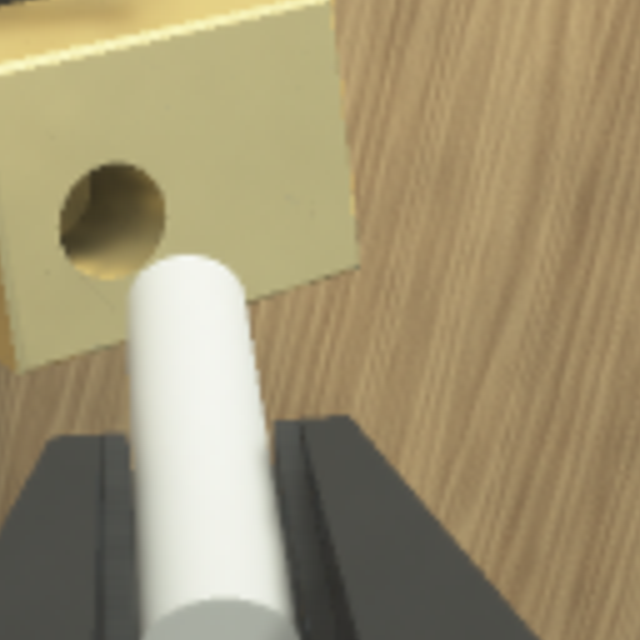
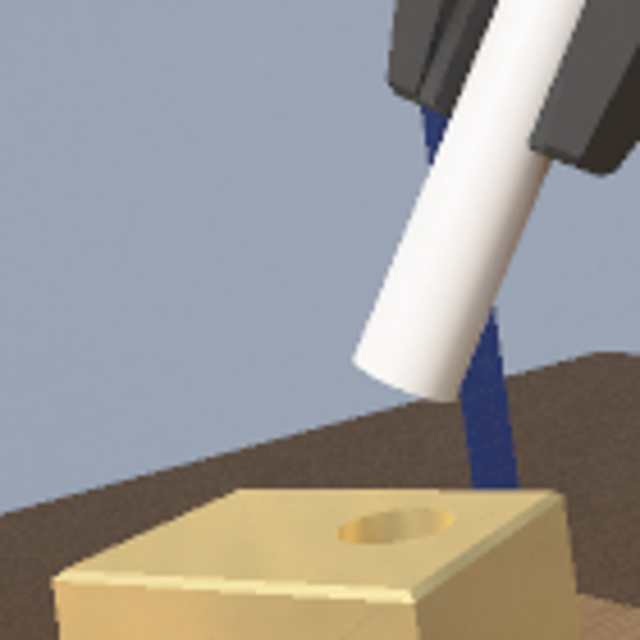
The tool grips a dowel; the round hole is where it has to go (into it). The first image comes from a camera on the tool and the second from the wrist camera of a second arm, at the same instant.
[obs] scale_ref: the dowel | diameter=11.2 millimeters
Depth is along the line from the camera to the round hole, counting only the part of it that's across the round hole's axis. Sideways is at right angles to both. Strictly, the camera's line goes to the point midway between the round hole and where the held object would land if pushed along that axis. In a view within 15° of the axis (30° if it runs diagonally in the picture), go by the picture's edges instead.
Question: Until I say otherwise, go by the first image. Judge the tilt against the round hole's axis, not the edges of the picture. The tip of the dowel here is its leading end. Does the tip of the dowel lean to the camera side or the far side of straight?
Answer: It leans to the far side, by 15°.
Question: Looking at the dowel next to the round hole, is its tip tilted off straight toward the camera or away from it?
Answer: Its tip is tilted off away from the camera.
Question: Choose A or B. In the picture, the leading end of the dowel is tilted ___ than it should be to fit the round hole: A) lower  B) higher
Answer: B
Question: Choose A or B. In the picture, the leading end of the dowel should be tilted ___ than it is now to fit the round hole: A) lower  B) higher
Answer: A
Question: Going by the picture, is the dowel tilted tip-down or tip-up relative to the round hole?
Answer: tip-up
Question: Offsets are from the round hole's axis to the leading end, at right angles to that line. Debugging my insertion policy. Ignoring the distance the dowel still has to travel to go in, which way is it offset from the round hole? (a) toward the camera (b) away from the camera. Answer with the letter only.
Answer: b
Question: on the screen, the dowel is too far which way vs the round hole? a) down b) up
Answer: a
